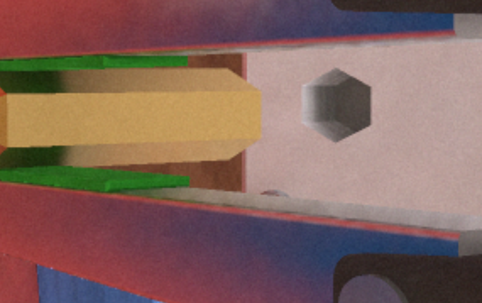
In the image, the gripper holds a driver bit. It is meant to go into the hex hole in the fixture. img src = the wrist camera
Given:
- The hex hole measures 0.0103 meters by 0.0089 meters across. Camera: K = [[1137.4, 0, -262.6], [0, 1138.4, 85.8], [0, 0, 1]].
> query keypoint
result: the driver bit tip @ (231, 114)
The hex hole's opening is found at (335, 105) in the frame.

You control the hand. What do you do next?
Swing the driver bit's back end 16° toward the camera, pivoting on its tip. Move the driver bit 4.8 mm away from the camera. Then slide it straight in.
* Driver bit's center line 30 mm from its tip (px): (11, 119)
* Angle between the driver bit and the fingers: 87°
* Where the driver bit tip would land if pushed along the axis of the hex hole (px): (373, 106)
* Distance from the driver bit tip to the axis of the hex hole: 4.8 mm
